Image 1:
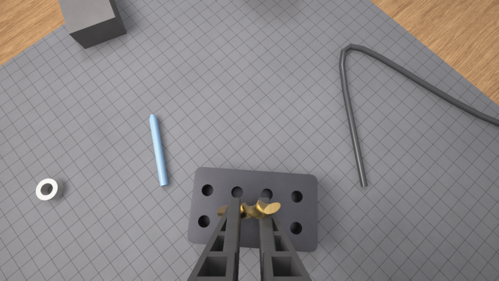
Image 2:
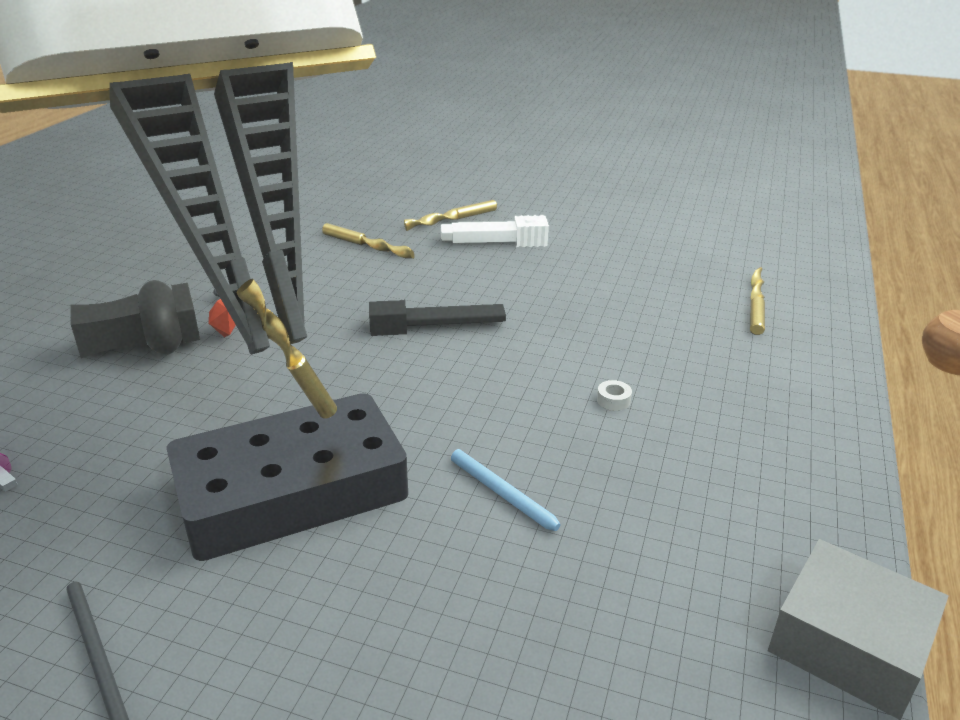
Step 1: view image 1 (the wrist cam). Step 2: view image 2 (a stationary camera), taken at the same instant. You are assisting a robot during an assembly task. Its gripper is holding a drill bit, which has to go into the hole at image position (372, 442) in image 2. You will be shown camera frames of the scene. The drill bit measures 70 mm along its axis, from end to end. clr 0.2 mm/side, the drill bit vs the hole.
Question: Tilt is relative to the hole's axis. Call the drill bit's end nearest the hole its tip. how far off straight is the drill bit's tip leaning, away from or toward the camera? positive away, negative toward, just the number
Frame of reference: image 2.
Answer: +10.1°
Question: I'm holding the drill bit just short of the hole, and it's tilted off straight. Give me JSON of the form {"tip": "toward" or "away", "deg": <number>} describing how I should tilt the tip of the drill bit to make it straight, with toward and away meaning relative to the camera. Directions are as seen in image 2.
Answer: {"tip": "toward", "deg": 10.1}
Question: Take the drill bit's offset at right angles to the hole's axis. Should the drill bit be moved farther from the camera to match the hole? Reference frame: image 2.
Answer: No
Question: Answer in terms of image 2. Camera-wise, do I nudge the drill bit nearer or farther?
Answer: nearer
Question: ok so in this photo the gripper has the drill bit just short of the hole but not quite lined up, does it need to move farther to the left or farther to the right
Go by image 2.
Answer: farther to the right
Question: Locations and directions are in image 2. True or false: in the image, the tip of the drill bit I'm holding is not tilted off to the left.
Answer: True
